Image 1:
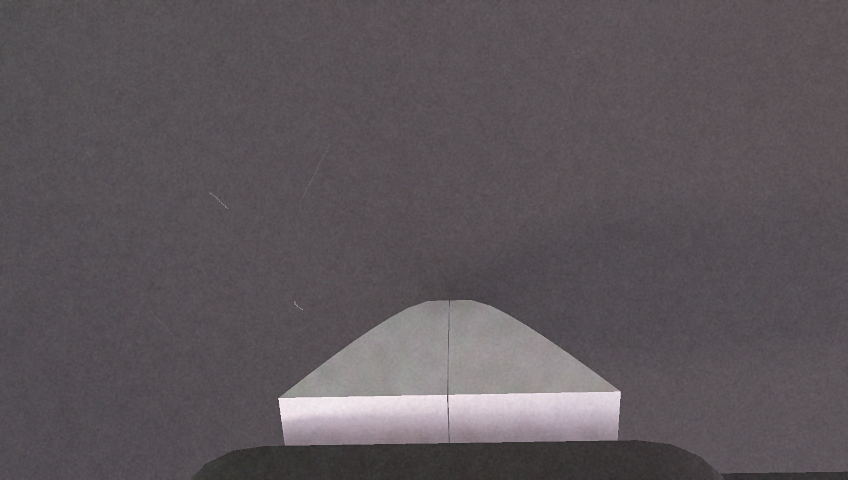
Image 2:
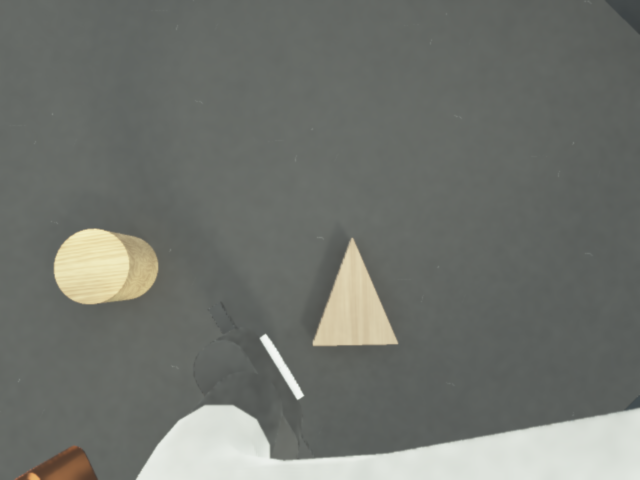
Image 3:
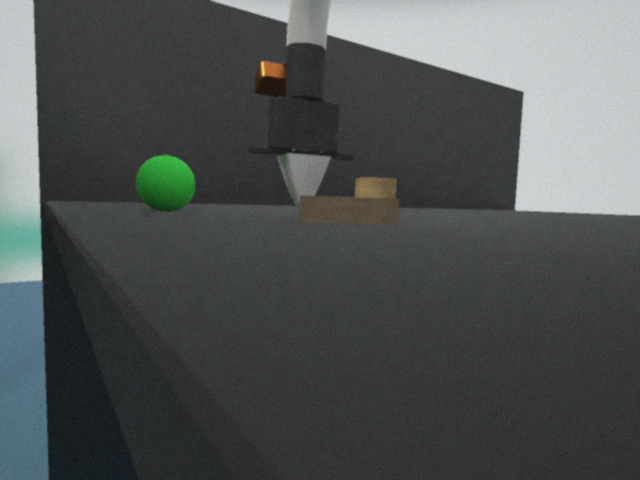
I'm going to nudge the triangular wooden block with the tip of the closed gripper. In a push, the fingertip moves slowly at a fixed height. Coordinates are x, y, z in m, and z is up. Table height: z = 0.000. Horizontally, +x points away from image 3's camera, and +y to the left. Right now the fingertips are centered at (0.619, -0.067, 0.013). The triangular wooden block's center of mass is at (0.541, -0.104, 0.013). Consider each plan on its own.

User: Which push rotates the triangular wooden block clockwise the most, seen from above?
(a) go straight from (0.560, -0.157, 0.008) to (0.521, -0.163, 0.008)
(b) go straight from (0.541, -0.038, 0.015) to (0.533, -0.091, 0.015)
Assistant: (a)

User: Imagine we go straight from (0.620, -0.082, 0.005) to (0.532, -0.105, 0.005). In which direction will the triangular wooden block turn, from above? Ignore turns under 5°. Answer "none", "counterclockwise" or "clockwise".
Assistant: counterclockwise

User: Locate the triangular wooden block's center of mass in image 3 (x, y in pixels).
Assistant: (335, 209)

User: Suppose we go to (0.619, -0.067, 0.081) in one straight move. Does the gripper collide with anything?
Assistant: No.

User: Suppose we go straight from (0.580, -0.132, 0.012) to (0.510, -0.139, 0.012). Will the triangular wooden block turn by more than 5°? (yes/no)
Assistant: yes

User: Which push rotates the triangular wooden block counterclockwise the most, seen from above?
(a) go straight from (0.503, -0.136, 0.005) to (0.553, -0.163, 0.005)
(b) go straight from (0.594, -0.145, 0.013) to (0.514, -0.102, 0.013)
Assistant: (a)
